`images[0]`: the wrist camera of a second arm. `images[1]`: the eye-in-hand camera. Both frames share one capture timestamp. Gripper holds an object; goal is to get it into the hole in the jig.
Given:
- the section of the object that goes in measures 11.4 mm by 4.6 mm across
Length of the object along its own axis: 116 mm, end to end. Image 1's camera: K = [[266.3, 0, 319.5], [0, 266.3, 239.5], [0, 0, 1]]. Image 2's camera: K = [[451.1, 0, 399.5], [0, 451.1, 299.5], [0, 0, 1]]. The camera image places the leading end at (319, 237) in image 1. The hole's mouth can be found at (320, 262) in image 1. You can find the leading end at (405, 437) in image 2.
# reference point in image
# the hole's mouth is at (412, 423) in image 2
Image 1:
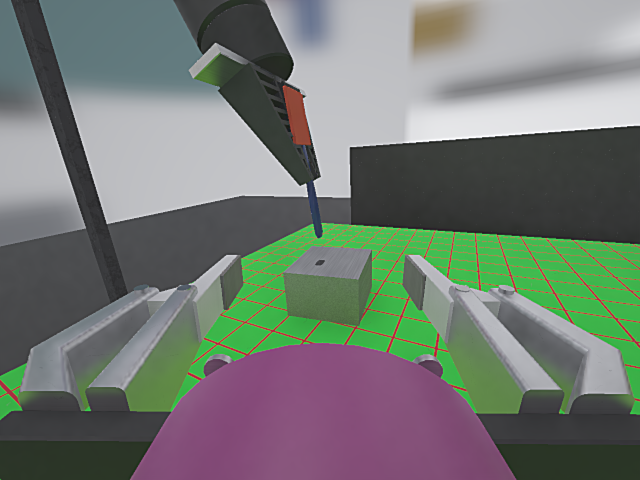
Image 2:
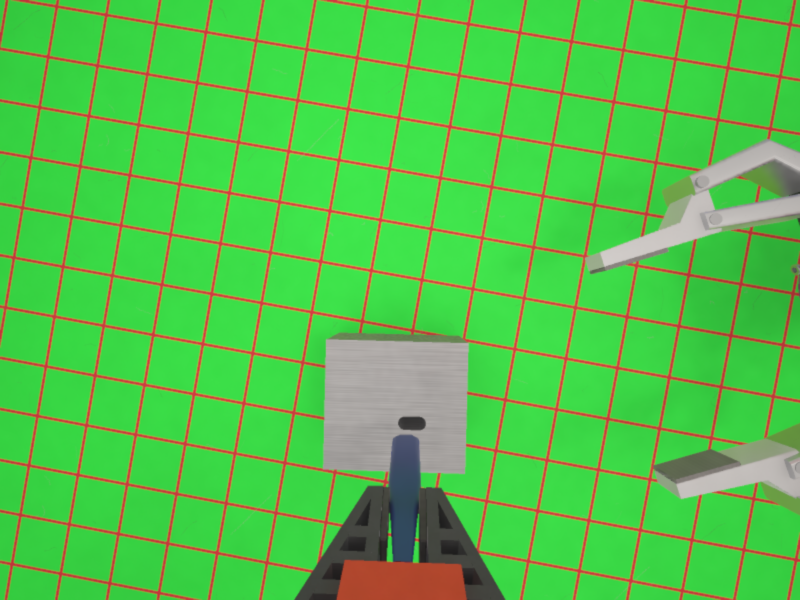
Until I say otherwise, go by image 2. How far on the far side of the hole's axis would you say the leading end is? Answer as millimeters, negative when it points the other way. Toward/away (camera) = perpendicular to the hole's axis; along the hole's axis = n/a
0
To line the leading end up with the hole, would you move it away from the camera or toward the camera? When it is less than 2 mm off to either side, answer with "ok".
ok
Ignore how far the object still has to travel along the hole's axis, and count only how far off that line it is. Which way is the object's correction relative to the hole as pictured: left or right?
Right
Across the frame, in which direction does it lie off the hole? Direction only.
left
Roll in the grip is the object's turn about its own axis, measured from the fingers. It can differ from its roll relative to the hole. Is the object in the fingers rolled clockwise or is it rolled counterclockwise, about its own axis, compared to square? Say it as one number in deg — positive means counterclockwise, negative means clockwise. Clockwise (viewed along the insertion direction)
0
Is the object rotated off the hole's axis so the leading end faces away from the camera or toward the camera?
toward
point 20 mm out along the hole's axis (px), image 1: (318, 240)
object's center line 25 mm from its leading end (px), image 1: (314, 208)
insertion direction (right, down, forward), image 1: [0.06, 0.95, 0.30]
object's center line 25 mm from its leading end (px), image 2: (405, 466)
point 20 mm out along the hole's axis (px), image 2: (412, 436)
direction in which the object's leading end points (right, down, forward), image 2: [0.02, -0.13, 0.99]
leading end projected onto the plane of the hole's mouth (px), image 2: (406, 422)
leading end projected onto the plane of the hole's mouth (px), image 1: (321, 261)
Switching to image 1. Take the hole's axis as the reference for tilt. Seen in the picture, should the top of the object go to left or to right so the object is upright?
right
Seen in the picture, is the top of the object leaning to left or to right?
left
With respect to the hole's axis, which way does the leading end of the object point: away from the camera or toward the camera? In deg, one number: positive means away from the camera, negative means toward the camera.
-2
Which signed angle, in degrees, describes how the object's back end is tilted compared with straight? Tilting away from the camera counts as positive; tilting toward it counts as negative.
+2°
